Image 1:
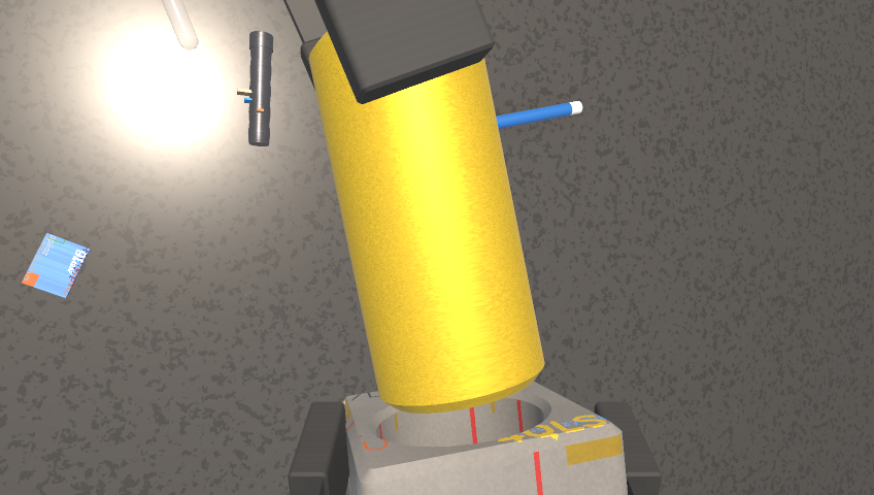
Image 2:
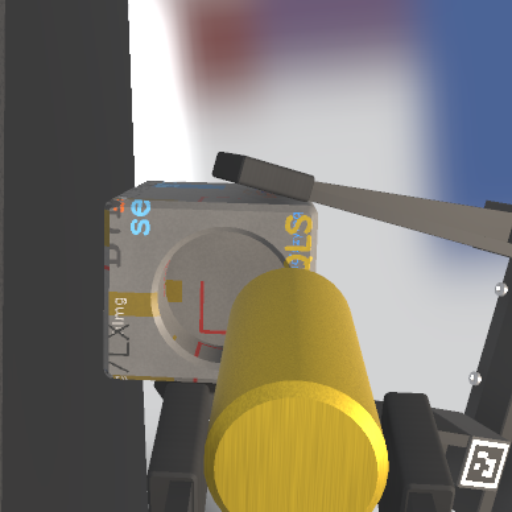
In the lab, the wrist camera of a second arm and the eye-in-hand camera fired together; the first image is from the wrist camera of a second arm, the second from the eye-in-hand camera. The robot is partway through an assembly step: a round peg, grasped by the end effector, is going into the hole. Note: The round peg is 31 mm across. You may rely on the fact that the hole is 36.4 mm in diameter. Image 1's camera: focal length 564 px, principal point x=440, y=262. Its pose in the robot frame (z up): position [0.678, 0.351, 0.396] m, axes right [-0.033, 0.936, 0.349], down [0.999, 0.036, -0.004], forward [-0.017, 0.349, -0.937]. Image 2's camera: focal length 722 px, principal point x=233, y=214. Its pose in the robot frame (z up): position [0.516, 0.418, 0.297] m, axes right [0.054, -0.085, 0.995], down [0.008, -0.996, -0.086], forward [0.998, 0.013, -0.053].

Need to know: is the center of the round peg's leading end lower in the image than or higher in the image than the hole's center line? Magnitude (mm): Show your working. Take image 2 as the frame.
Tip at x=290, y=323, hole at x=224, y=299
Gap along the axis ≈ 10.0 mm
Pushed straight in, it lands at x=289, y=313
Its miss has a component of 12.5 px toward the bottom of the picture
Scale that way ≈ 3.65 px/mm
Offset = 12.5 / 3.65 = 3.4 mm
Final answer: lower, 3.4 mm
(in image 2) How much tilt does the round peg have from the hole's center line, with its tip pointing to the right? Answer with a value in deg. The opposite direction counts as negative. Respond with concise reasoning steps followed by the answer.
Tip at x=290, y=323
50 mm back along its center line: x=293, y=425
If it were straight, that would be at x=298, y=400
The difference has a component of 4.7 px to the left
At about 5.43 px/mm, that's 4.7 / 5.43 = 0.9 mm
Its back end leans asin(0.9 / 50) = 1° that way, so its tip points to the right
Final answer: 1
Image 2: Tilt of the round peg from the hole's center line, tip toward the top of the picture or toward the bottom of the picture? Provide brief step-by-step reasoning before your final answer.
Tip at x=290, y=323
50 mm back along its center line: x=293, y=425
If it were straight, that would be at x=298, y=400
The difference has a component of 25.1 px toward the bottom of the picture
At about 5.17 px/mm, that's 25.1 / 5.17 = 4.9 mm
Its back end leans asin(4.9 / 50) = 6° that way, so its tip points toward the top of the picture
Final answer: up
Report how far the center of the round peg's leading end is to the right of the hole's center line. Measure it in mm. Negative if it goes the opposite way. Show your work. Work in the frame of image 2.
Tip at x=290, y=323, hole at x=224, y=299
Gap along the axis ≈ 10.0 mm
Pushed straight in, it lands at x=289, y=313
Its miss has a component of 64.7 px to the right
Scale that way ≈ 3.75 px/mm
Offset = 64.7 / 3.75 = 17.3 mm
Final answer: 17.3
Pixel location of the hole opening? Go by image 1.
x=459, y=413
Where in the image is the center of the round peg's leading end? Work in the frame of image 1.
x=463, y=387
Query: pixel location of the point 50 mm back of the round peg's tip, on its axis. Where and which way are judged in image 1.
x=409, y=120
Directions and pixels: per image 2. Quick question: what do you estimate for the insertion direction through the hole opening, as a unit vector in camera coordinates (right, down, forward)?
[0.05, -0.13, 0.99]
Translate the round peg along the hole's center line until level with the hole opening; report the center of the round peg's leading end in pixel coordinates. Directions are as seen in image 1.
x=468, y=440
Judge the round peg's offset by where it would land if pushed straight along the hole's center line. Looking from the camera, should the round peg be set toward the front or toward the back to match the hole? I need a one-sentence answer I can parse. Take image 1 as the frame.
It should be set toward the back.
